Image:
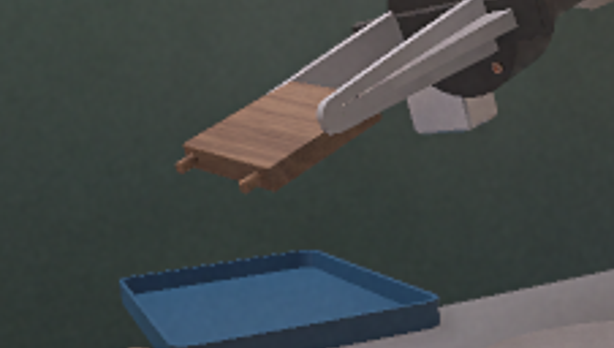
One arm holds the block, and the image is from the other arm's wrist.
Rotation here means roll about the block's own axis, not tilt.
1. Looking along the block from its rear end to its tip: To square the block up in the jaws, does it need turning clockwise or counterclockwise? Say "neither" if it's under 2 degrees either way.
Clockwise

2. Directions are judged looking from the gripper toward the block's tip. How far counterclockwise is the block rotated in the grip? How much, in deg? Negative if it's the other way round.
15

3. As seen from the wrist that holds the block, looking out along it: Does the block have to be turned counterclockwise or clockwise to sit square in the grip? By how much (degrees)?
Clockwise, 15 degrees

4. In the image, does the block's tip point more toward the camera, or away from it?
Toward
